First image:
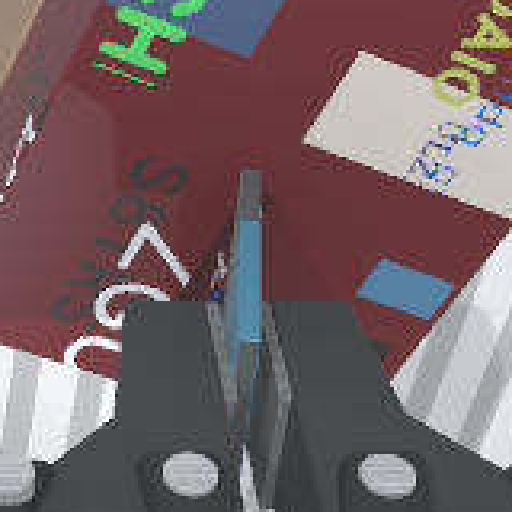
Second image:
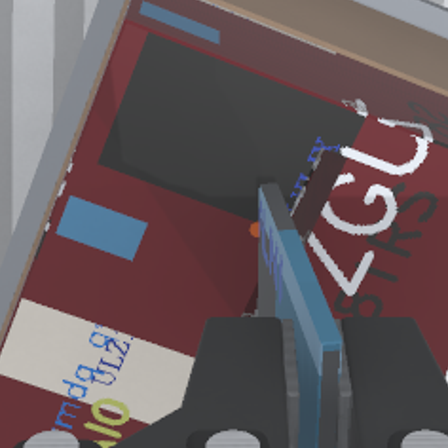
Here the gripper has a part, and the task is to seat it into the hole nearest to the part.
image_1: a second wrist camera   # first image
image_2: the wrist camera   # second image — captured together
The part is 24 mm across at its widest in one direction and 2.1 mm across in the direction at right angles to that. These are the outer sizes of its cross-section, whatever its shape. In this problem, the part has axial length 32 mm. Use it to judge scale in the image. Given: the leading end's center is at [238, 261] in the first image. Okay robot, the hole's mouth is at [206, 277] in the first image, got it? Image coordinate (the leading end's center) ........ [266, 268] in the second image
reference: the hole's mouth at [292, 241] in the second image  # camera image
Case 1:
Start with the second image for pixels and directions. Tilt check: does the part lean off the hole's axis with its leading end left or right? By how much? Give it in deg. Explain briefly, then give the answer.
Leading end at [266, 268]
30 mm back along its center line: [321, 428]
If it were straight, that would be at [272, 413]
The difference has a component of 47.9 px right
At about 10.08 px/mm, that's 47.9 / 10.08 = 4.8 mm
Its back end leans asin(4.8 / 30) = 9° that way, so its leading end points left
So: left, 9°

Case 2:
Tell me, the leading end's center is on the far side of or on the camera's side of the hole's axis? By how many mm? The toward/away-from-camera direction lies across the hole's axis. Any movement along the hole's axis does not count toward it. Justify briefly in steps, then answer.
The second image: leading end at [266, 268], hole at [292, 241]
The first image: leading end at [238, 261], hole at [206, 277]
Let g be the gap along the axis, d the offset away from the second image's camera, and s the offset to the right in the second image
s ≈ -3.4 mm
In the second image it looks 3.1 mm out along the axis: 0.45 g + 0.89 d + 0.02 s = 3.1
In the first image it looks -1.1 mm out along the axis: 0.63 g - 0.77 d - 0.15 s = -1.1
Solving: g = 1.1 mm, d = 3.0 mm
So: far side, 3.0 mm

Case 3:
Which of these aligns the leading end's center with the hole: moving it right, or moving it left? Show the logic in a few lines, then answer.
Leading end at [266, 268], hole at [292, 241]
Gap along the axis ≈ 1.1 mm
Pushed straight in, it lands at [266, 264]
Its miss has a component of 27.6 px left
Scale that way ≈ 8.12 px/mm
Offset = 27.6 / 8.12 = 3.4 mm
So: right

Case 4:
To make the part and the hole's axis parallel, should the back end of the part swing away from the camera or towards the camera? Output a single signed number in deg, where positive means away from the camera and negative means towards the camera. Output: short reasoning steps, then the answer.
If it were straight, the part would be seen about 28° from end-on
It's seen about 34° from end-on
Its back end leans 34 - 28 = 6° away from the camera, so its leading end points towards the camera
So: -6

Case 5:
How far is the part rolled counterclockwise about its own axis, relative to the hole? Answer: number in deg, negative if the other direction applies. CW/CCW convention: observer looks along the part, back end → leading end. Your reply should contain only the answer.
22

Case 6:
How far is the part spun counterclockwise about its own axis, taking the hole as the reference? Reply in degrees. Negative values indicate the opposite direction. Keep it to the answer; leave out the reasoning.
22
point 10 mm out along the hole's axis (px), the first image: [218, 333]
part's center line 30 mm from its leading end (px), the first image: [234, 429]
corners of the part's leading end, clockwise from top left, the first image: [241, 167], [261, 169], [235, 347], [217, 346]
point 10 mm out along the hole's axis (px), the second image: [295, 280]
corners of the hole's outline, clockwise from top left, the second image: [321, 147], [347, 157], [265, 328], [239, 319]
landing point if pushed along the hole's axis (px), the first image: [237, 255]

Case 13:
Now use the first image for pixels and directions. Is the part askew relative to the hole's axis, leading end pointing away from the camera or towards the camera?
away
